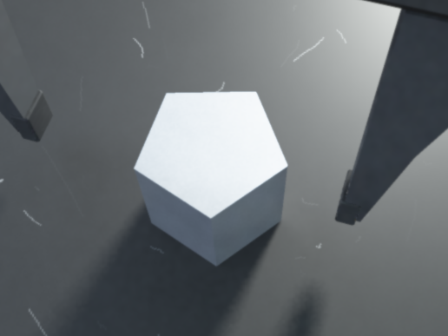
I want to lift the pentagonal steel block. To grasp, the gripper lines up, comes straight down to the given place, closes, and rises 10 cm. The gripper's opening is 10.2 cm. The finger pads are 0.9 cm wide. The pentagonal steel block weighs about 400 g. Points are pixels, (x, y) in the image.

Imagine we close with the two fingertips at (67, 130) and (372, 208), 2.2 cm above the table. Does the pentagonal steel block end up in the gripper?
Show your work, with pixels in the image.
Way in: clear.
The fingers overlap it by 1.8 cm from their tips.
Width at the pads: 4.2 cm
Once gripped, the pads press on it head-on.
Weight: about 400 g
Center of mass: (214, 176), 0.4 cm horizontally from the middle of where it's gripped
The pads can hold that.
Answer: Yes
